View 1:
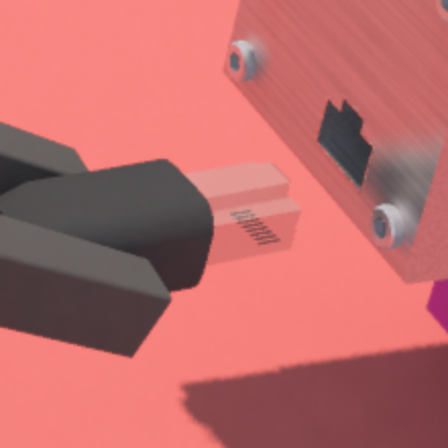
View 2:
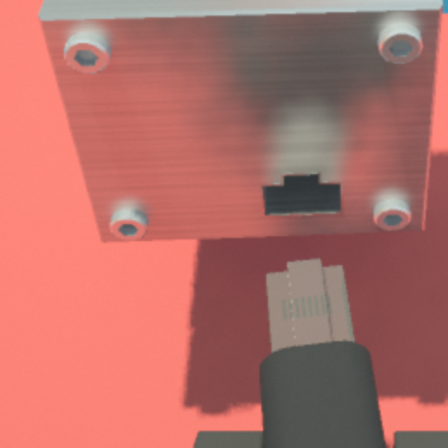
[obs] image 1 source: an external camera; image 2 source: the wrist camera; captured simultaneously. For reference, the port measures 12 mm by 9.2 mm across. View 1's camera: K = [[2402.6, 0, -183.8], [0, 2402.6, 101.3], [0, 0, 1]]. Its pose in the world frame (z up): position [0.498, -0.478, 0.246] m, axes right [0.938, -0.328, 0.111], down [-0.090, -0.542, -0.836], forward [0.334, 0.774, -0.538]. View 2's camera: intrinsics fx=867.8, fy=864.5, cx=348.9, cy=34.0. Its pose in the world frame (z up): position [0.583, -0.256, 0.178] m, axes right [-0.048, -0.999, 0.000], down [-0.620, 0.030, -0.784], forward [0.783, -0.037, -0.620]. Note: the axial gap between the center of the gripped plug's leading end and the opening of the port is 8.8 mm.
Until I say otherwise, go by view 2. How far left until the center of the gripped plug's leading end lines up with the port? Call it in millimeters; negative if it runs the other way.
0.3
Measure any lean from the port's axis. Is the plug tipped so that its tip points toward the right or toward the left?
Its tip points toward the left.
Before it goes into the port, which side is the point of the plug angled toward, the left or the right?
It's angled toward the left.
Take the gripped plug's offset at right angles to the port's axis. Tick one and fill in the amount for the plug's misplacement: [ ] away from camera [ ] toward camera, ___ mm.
Away from camera, 8.9 mm
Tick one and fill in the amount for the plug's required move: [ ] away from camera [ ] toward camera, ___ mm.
Toward camera, 8.9 mm
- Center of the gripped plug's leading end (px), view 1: (273,204)
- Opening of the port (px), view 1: (344,144)
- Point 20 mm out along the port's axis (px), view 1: (213,158)
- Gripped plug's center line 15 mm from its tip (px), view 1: (180,222)
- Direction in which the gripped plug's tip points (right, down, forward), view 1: [0.91, -0.14, 0.40]
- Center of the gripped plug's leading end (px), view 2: (304,281)
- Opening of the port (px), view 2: (302,199)
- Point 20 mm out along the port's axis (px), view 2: (303,311)
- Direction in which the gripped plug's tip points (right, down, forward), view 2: [-0.14, -0.62, 0.78]
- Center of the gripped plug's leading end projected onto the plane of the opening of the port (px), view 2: (304,235)
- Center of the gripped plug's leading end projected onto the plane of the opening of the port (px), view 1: (329,198)
